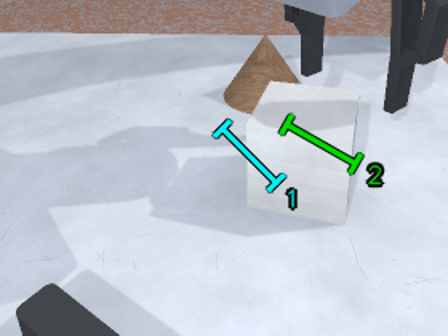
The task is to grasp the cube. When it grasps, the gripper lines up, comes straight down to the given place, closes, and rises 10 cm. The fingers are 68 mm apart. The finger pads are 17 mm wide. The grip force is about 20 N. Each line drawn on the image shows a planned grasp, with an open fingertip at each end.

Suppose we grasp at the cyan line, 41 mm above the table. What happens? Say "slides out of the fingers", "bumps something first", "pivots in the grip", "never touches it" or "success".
slides out of the fingers
